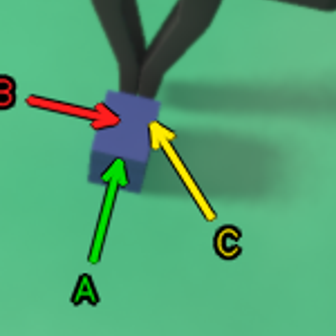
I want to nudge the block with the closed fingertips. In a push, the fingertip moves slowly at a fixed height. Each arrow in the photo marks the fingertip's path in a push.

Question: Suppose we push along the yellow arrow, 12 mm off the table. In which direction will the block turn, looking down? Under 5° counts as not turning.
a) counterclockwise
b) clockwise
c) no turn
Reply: a
